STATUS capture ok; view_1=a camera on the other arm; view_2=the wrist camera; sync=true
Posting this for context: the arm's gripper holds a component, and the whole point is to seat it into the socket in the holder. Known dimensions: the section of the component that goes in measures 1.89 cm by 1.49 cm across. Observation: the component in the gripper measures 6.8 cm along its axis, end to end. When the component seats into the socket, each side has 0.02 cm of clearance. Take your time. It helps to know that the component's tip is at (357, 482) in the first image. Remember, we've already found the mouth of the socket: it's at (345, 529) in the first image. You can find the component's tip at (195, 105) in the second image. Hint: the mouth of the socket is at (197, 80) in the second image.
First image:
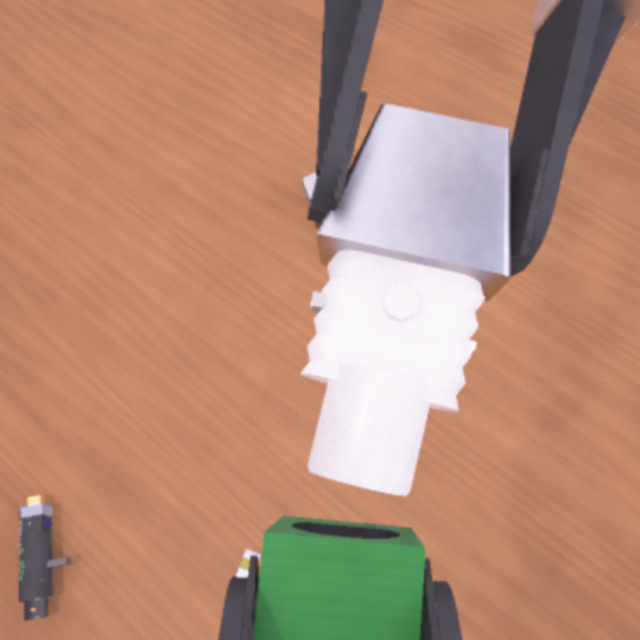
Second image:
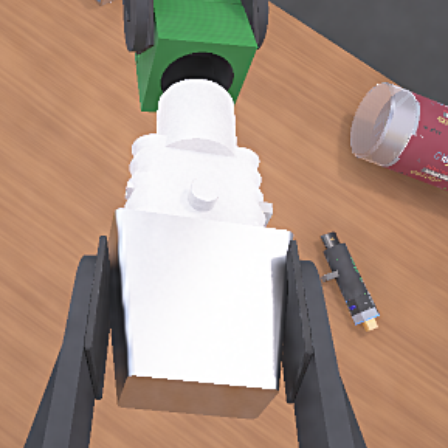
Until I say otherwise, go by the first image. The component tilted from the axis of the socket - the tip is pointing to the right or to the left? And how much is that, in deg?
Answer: 9 deg left

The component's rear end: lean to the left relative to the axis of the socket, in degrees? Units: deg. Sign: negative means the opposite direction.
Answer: -9

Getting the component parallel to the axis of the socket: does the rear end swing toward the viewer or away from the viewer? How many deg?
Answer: 0 deg

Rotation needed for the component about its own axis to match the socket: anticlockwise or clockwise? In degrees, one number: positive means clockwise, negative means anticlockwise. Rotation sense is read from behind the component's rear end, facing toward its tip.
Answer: 1
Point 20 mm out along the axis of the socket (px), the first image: (354, 417)
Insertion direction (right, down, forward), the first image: [-0.08, 0.99, -0.12]
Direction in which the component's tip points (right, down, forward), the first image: [-0.24, 0.97, -0.10]
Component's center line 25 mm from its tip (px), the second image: (195, 185)
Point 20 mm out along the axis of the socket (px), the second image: (210, 138)
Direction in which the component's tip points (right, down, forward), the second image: [0.01, -0.66, 0.75]
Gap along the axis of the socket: 8.3 mm
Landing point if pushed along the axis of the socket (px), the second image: (191, 83)
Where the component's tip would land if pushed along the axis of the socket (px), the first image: (353, 529)

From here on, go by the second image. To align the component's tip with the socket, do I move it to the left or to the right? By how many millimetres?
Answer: 1.8 mm right

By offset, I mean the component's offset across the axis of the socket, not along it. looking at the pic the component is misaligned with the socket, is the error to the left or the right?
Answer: to the left
